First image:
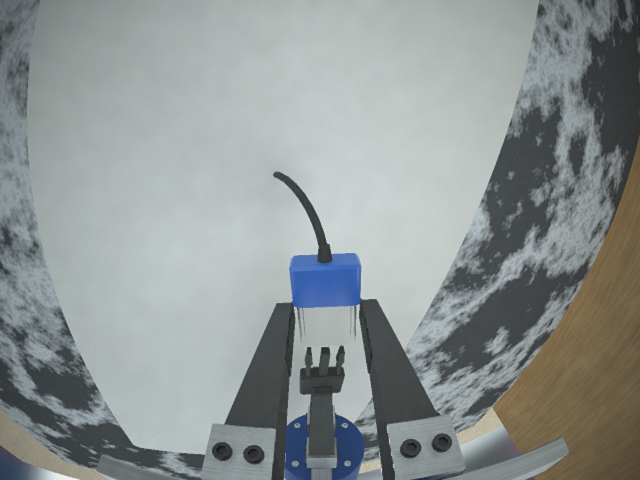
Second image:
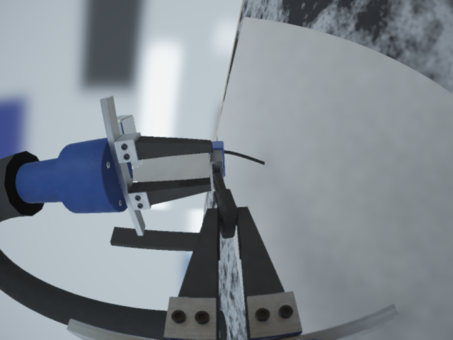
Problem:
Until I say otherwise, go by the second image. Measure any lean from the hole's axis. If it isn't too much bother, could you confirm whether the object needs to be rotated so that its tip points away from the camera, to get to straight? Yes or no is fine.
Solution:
Yes
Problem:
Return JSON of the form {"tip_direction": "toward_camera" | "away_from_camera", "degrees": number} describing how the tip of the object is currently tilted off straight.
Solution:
{"tip_direction": "toward_camera", "degrees": 6}
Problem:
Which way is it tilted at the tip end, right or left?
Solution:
left
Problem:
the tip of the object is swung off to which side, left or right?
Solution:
left
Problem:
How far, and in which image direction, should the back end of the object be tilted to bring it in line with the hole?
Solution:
11° to the left
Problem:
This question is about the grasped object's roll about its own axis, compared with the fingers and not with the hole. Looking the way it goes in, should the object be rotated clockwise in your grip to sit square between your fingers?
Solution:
No
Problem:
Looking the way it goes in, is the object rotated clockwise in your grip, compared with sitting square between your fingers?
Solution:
Yes
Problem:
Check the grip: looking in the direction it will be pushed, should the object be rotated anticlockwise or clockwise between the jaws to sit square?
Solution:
It should be rotated anticlockwise between the jaws.
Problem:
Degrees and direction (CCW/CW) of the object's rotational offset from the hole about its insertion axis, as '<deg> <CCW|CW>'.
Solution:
5 CW
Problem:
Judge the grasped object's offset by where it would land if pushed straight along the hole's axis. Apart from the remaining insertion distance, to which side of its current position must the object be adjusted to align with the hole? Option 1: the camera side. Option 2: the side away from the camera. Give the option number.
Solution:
1
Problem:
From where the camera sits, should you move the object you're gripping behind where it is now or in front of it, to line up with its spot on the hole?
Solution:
In front
